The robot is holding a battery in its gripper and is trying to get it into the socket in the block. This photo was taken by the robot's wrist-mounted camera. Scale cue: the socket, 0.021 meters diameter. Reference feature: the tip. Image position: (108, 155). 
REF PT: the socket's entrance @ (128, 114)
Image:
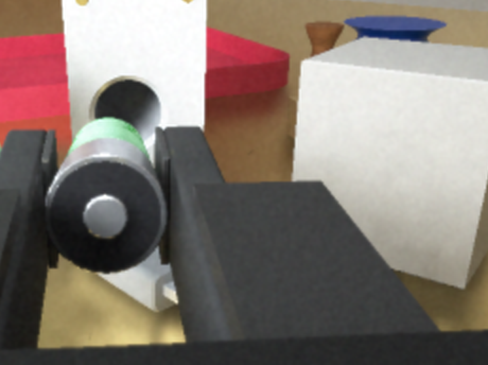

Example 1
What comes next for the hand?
Swing the battery's tail end 11° away from the viewer, pivoting on its tip. Move the battery 6.9 mm to the right and 3.2 mm away from the viewer. Then slide it straight in.
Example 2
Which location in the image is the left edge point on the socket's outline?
(94, 119)
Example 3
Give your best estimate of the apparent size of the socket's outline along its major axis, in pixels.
68 px
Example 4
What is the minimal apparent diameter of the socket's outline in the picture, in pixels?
66 px
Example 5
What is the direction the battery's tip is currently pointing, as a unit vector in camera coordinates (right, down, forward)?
[-0.05, -0.23, 0.97]
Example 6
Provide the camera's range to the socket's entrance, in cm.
20.5 cm
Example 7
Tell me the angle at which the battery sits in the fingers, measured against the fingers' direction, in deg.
13°
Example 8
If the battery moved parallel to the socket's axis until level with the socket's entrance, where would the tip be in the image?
(105, 107)
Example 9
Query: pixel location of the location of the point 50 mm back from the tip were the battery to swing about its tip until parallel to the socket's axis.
(116, 249)
